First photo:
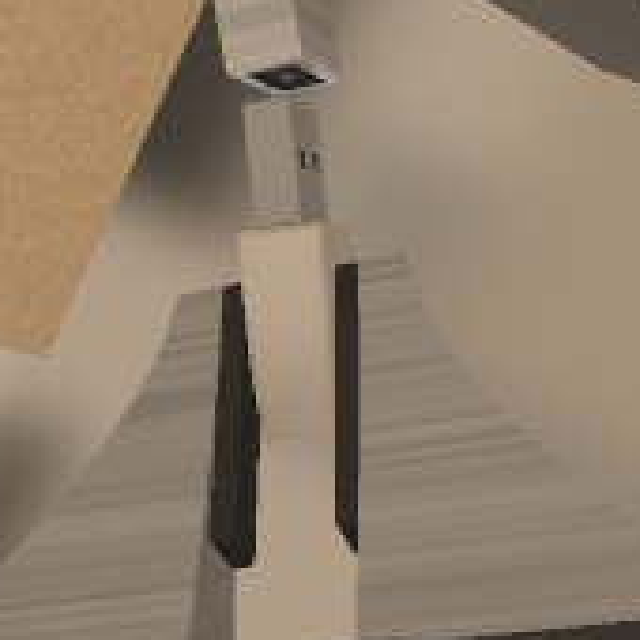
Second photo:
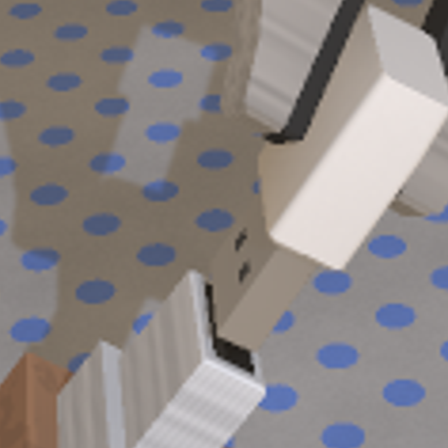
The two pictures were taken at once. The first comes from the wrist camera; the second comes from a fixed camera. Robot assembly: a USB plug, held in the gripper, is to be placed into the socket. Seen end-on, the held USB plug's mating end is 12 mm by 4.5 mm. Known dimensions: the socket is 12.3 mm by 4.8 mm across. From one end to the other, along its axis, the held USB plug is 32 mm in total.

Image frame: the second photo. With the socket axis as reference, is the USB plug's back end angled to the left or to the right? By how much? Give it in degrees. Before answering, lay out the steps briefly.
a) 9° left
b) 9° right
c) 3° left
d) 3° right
Tip at [231, 308]
30 mm back along its center line: [398, 71]
If it were straight, that would be at [414, 77]
The difference has a component of 16.8 px to the left
At about 10.72 px/mm, that's 16.8 / 10.72 = 1.6 mm
Its back end leans asin(1.6 / 30) = 3° that way, so its tip points to the right
Answer: c

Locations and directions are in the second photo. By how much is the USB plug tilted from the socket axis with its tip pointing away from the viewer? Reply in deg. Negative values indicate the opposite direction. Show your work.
Tip at [231, 308]
30 mm back along its center line: [398, 71]
If it were straight, that would be at [414, 77]
The difference has a component of 4.2 px toward the viewer
At about 3.38 px/mm, that's 4.2 / 3.38 = 1.2 mm
Its back end leans asin(1.2 / 30) = 2° that way, so its tip points away from the viewer
Answer: +2

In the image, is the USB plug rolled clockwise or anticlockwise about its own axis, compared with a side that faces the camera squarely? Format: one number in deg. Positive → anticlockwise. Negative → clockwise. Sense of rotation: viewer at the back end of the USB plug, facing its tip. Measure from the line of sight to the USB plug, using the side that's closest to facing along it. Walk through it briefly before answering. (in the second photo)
Across its tip, its midline runs from [211, 299] to [251, 317]
Square to the camera, that would run from [212, 294] to [250, 322]
So it's rolled about 23° anticlockwise
Answer: +23
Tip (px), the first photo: [280, 106]
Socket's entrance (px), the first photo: [287, 78]
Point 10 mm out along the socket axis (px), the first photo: [305, 180]
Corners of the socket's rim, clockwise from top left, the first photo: [245, 75], [293, 64], [327, 82], [282, 92]
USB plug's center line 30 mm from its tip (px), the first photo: [315, 409]
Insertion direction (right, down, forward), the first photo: [-0.17, -0.98, -0.01]
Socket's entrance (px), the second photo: [228, 327]
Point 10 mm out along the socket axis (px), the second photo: [288, 253]
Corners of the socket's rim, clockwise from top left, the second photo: [203, 280], [242, 300], [255, 376], [214, 356]
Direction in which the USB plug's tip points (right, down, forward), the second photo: [-0.54, 0.80, 0.27]
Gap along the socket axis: 2.3 mm
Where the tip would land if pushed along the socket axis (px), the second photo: [217, 325]
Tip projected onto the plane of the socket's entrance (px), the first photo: [276, 82]

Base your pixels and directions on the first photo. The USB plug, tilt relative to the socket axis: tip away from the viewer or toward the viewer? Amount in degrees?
Toward, 2°
